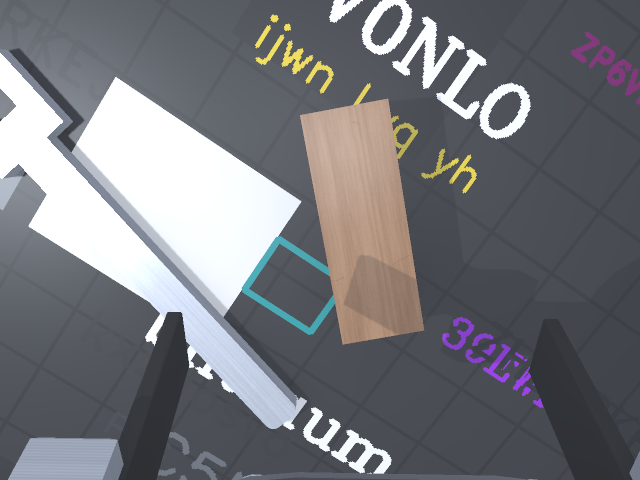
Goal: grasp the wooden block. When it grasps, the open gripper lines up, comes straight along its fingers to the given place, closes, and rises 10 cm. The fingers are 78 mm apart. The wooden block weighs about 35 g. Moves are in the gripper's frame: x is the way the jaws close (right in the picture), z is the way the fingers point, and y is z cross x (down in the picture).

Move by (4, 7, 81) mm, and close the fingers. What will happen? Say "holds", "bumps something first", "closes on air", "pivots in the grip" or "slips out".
holds

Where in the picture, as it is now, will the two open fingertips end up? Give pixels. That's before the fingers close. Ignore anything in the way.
(247, 199) and (468, 204)

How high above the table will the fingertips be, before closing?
7 mm

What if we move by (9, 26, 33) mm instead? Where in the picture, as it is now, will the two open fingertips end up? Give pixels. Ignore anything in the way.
(250, 333) and (513, 338)
